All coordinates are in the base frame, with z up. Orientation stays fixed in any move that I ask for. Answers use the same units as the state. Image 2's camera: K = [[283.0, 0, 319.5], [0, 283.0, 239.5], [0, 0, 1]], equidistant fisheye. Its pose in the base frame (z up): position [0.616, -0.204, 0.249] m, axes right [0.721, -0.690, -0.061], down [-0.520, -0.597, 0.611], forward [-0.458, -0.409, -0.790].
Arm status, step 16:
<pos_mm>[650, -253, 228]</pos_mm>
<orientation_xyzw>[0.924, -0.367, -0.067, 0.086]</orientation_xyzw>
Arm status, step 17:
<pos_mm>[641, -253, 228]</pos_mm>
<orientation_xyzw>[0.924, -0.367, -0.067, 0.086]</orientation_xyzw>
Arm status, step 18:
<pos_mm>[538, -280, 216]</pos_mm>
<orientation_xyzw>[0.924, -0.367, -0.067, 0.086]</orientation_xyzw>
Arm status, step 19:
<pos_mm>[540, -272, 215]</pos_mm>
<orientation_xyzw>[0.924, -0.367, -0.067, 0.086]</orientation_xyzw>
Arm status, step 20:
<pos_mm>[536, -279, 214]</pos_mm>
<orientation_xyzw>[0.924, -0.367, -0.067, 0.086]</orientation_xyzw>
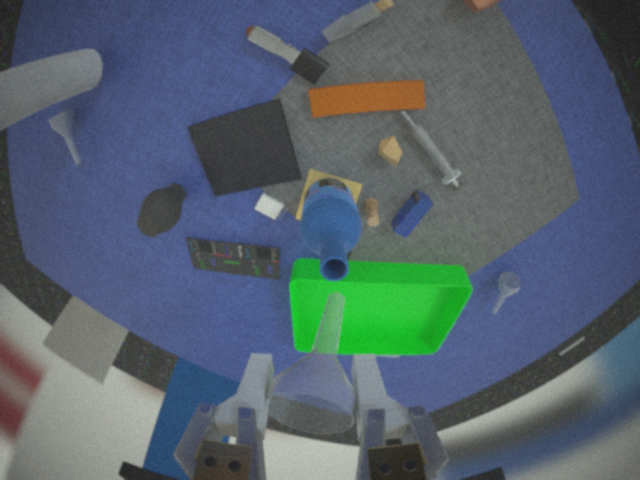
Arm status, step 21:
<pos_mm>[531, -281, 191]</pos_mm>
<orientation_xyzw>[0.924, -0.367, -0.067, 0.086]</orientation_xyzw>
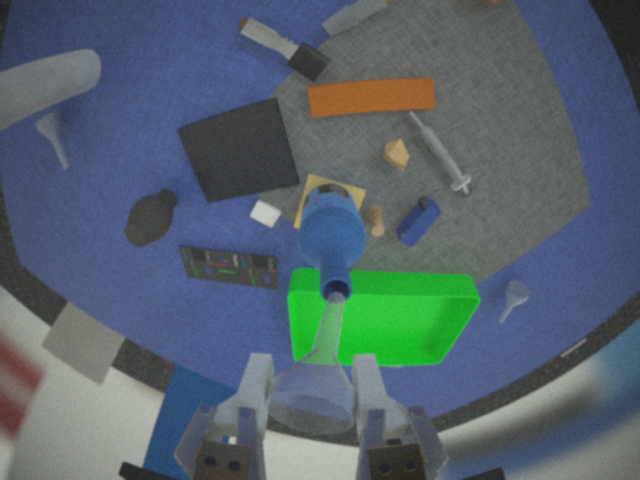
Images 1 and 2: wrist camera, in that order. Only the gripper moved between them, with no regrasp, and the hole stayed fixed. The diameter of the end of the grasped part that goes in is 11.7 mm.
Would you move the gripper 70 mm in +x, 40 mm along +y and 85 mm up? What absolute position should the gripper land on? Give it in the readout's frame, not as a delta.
[601, -241, 276]
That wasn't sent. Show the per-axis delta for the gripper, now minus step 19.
[-9, -9, -24]
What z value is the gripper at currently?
191 mm
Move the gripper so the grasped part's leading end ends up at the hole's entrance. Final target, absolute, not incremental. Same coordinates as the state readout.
[533, -279, 188]
